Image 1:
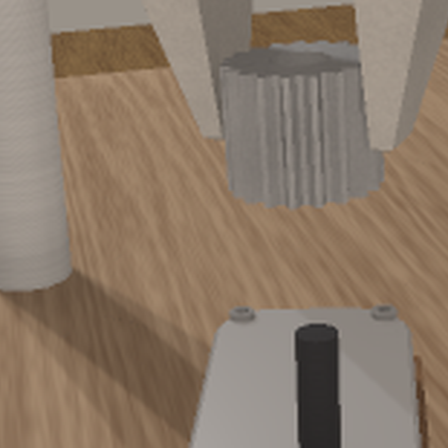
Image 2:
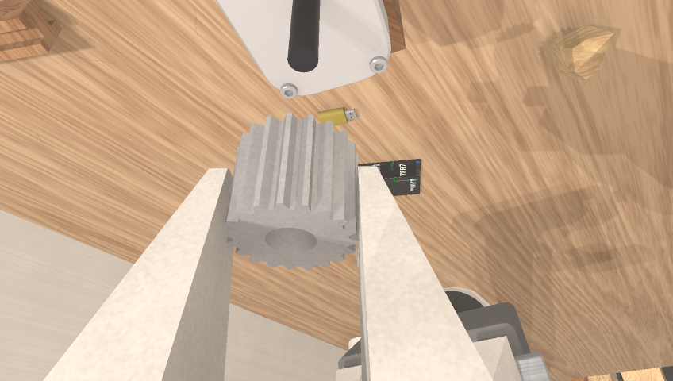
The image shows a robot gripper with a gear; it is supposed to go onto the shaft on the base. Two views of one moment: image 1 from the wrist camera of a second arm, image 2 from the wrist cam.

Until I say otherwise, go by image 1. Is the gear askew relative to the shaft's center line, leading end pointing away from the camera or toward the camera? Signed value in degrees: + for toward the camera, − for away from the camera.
0
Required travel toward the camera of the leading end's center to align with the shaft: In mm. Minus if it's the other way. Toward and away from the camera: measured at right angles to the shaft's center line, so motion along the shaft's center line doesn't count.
-2.4
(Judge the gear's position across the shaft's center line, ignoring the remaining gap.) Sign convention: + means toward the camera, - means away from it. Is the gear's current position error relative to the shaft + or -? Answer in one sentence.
The error is +.
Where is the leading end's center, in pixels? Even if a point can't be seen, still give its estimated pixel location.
(305, 183)
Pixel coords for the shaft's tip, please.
(316, 332)
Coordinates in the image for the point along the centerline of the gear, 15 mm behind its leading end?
(300, 89)
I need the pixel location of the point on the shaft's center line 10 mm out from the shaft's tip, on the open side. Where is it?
(314, 276)
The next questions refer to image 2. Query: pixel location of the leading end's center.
(298, 155)
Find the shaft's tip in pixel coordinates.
(302, 60)
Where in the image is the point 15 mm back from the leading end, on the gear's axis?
(293, 217)
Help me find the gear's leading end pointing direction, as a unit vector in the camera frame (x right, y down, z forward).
[0.02, -0.82, 0.58]
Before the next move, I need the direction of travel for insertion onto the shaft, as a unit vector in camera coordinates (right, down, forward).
[0.00, -0.82, 0.58]
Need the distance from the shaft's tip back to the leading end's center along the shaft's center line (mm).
26.7 mm
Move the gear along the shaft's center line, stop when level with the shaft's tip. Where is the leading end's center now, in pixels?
(303, 69)
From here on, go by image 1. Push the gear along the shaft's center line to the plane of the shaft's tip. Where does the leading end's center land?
(310, 338)
